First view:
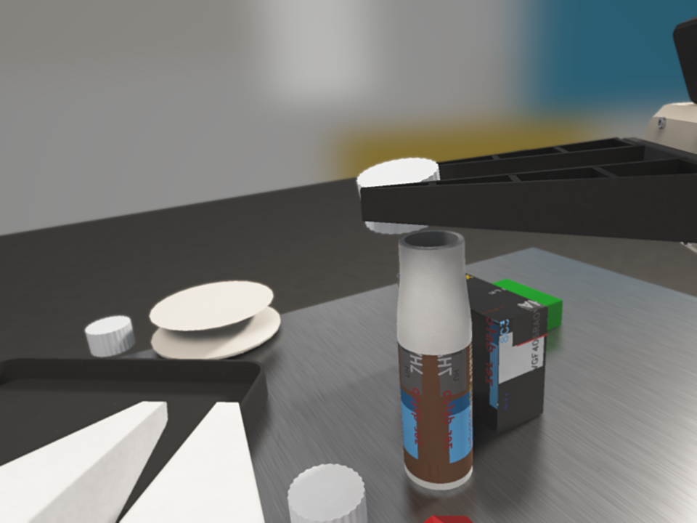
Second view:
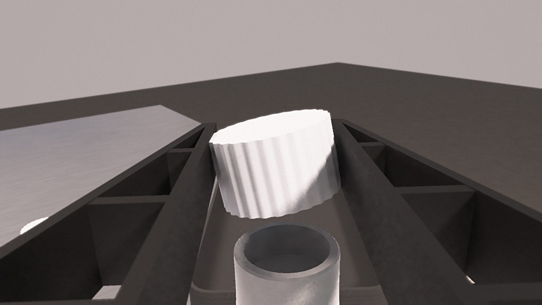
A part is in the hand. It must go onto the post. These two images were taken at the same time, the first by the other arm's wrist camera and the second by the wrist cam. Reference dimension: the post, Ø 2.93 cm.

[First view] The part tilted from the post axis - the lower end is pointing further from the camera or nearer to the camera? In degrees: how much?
further, 10°

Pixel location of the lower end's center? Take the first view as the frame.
[404, 215]

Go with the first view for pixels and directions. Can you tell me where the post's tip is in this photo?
[431, 238]

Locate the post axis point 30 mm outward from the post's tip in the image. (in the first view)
[429, 171]

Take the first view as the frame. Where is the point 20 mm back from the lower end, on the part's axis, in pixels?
[397, 173]

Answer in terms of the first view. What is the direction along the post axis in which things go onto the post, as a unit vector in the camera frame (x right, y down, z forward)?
[0.08, 0.94, 0.32]

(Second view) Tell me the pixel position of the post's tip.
[286, 246]

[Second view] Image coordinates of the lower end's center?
[282, 192]

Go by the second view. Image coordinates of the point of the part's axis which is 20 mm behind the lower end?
[268, 126]

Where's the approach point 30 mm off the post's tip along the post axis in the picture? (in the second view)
[285, 143]

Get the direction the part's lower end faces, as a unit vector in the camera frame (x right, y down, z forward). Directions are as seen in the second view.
[0.21, 0.95, 0.24]

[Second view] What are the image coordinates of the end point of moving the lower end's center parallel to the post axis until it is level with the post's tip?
[283, 225]

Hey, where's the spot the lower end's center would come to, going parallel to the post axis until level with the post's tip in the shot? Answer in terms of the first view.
[405, 239]
